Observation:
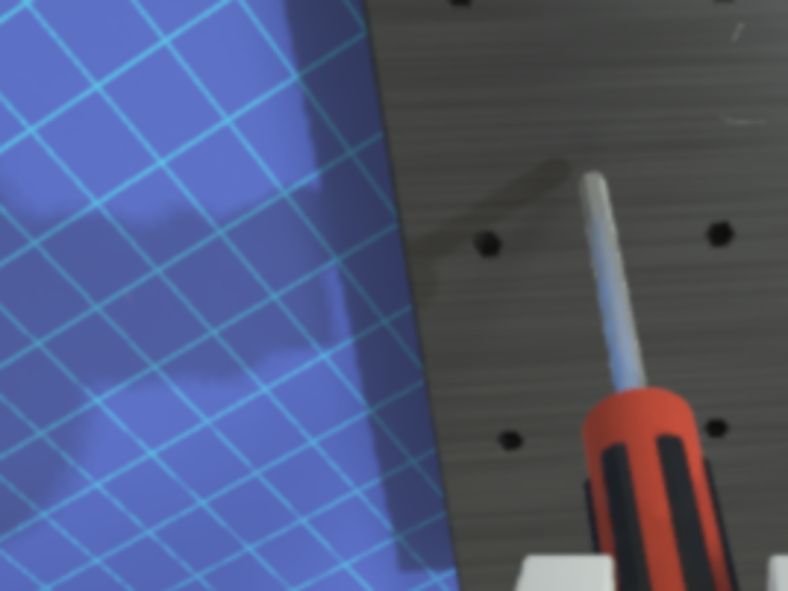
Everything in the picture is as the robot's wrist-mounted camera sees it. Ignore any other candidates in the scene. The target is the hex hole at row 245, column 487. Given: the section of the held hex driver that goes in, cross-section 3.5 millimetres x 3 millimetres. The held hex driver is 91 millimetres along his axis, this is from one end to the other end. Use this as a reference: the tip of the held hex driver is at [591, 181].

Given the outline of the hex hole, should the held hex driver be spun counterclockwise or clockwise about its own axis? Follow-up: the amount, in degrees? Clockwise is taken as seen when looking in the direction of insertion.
Can't tell exactly from this view: somewhere between 15° clockwise and 13° counterclockwise. I'd look again from closer, or from another side.

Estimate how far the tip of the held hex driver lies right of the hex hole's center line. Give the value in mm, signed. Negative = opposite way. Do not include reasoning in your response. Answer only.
14.1

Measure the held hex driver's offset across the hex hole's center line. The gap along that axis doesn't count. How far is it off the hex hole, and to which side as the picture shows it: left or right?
14.1 mm to the right

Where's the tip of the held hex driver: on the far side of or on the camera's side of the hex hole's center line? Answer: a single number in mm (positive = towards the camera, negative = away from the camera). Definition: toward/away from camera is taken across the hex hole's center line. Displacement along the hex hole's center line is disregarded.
11.5

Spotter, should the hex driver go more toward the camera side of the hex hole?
No

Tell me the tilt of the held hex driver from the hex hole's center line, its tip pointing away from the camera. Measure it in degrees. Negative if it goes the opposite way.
-15

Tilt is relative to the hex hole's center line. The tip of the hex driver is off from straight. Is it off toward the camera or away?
toward

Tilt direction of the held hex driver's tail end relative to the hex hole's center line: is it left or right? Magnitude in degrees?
4° right

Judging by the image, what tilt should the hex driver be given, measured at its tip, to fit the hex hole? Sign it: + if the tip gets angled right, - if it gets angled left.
4°
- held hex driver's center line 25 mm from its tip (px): [616, 311]
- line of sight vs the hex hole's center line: 23°
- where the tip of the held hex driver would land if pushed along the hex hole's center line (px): [589, 165]
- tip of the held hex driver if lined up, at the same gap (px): [486, 264]
